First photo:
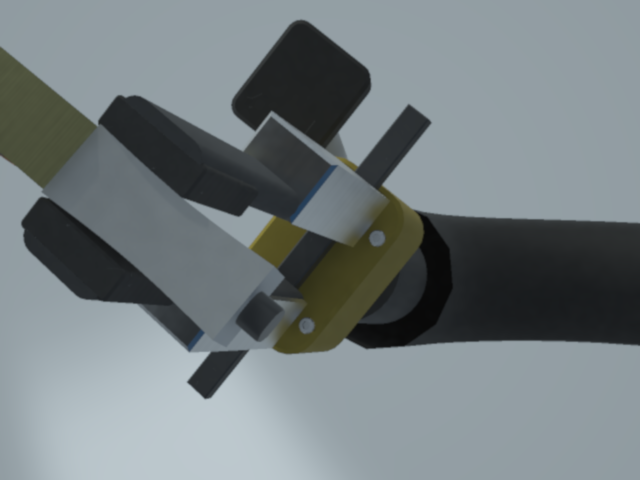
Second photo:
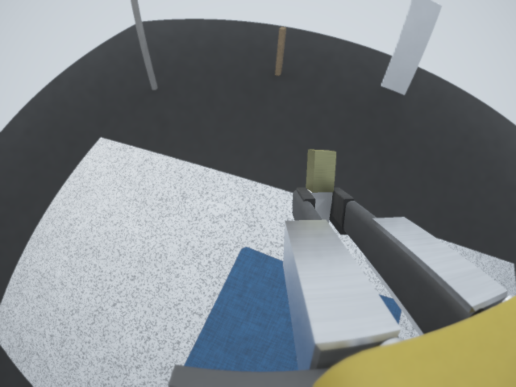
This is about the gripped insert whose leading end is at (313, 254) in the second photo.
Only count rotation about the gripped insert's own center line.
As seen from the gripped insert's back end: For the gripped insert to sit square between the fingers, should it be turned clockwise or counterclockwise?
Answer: Clockwise
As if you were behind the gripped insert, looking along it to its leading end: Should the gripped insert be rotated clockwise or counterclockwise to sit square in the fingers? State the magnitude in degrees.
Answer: 10° clockwise
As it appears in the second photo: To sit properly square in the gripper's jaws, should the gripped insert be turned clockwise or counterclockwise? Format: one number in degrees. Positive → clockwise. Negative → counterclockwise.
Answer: 10
